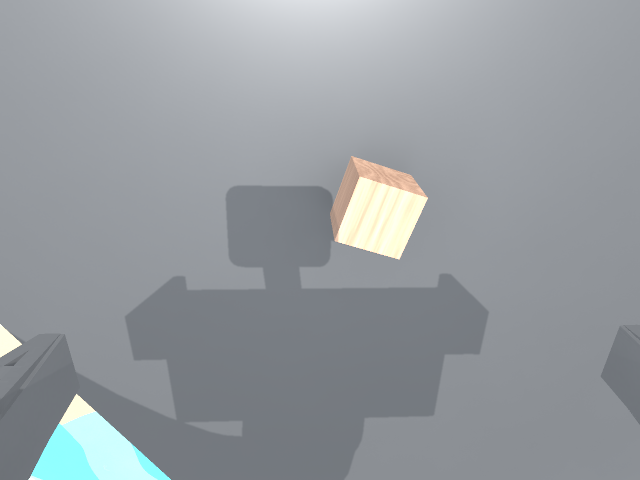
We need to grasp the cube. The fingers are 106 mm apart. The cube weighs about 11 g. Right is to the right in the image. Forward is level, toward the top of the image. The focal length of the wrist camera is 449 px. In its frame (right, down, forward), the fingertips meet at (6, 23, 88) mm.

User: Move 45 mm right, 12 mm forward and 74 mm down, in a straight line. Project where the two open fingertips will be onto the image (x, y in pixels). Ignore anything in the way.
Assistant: (302, 175) and (612, 176)

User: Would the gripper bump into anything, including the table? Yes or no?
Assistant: No
